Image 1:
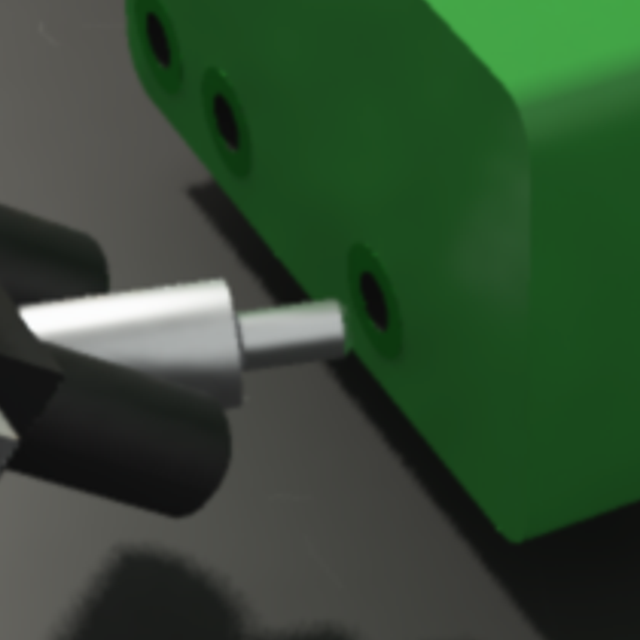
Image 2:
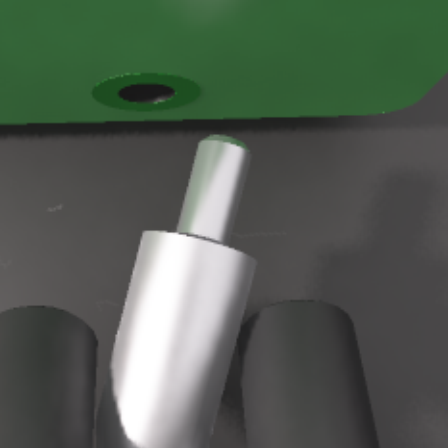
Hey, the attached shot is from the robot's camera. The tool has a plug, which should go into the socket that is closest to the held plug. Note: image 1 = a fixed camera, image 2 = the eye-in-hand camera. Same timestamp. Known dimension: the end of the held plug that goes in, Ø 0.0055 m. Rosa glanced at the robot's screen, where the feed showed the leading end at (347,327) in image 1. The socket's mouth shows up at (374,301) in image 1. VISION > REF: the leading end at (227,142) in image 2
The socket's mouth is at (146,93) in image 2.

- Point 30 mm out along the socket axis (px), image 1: (86,394)
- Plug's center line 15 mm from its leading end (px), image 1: (188,349)
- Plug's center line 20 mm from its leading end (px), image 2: (177,333)
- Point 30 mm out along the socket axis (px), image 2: (153,371)
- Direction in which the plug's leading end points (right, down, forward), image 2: [0.25, -0.97, -0.05]
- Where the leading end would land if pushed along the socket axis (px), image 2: (225,73)
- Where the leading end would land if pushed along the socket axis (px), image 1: (412,306)
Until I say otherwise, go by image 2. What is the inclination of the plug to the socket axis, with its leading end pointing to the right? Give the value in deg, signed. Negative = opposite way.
16
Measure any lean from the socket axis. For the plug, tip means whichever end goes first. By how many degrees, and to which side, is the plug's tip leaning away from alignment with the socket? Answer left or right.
16 degrees, right
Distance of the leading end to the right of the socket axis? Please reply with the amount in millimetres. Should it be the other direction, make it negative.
8
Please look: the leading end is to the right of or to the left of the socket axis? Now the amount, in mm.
8 mm right
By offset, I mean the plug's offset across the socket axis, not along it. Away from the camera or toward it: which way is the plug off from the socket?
toward
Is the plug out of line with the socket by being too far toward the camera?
Yes
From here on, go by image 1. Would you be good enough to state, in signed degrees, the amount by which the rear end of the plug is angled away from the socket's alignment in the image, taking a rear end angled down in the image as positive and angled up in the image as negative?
-10°
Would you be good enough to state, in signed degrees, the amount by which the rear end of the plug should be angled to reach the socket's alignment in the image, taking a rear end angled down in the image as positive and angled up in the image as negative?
+10°
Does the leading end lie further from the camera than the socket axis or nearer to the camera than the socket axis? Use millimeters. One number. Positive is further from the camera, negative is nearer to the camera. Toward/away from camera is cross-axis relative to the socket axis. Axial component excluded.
-9
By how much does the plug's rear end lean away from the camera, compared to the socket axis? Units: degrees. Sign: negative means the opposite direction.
12
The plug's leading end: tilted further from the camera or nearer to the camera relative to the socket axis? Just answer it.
Nearer
